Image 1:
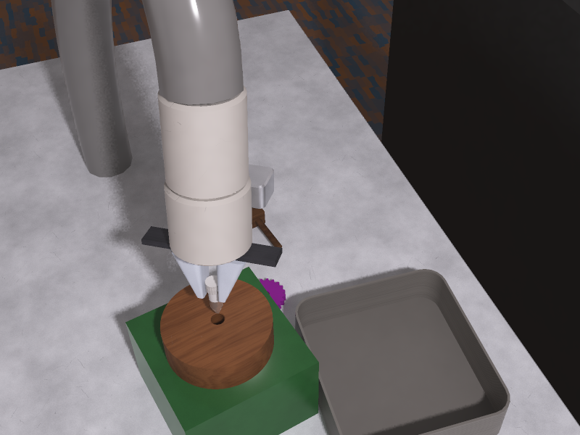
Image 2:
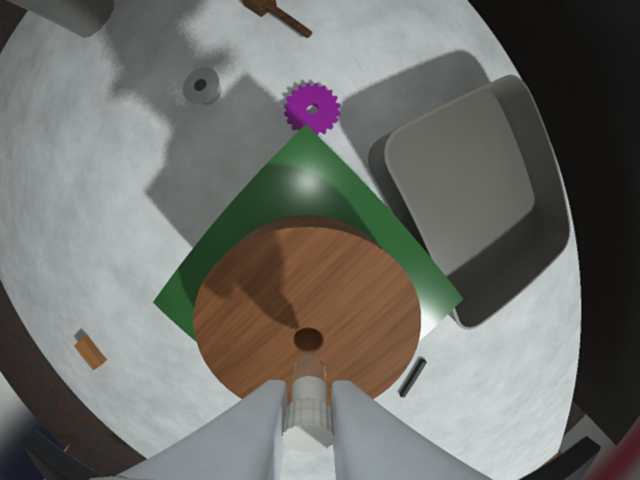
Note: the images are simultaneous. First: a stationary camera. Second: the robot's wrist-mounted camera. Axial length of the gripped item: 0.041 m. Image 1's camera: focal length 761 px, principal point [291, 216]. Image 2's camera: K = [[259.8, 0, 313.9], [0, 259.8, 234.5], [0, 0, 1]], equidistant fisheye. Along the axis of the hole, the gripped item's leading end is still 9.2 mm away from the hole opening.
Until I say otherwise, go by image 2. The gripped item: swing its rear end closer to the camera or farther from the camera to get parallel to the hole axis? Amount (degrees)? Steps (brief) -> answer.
Tip at [310, 353]
30 mm back along its center line: [308, 410]
If it were straight, that would be at [311, 412]
The difference has a component of 2.2 px closer to the camera
At about 2.0 px/mm, that's 2.2 / 2.0 = 1.1 mm
Its rear end leans asin(1.1 / 30) = 2° that way, so its tip points farther from the camera
So: farther, 2 deg
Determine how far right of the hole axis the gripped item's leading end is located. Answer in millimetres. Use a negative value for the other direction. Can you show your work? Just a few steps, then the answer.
Tip at [310, 353], hole at [307, 340]
Gap along the axis ≈ 9.2 mm
Pushed straight in, it lands at [310, 340]
Its miss has a component of 2.2 px right
Scale that way ≈ 2.4 px/mm
Offset = 2.2 / 2.4 = 0.9 mm
So: +0.9
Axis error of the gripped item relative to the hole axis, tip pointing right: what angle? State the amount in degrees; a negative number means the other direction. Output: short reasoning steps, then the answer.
Tip at [310, 353]
30 mm back along its center line: [308, 410]
If it were straight, that would be at [311, 412]
The difference has a component of 2.6 px left
At about 3.42 px/mm, that's 2.6 / 3.42 = 0.8 mm
Its rear end leans asin(0.8 / 30) = 2° that way, so its tip points right
So: +2
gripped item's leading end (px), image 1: [217, 312]
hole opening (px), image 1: [217, 318]
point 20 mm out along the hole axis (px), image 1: [215, 304]
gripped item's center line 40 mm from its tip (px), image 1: [213, 282]
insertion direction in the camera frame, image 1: [0.02, 0.70, 0.71]
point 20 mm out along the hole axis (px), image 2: [308, 371]
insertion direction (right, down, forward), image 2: [-0.02, -0.21, 0.98]
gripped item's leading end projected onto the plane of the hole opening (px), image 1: [218, 318]
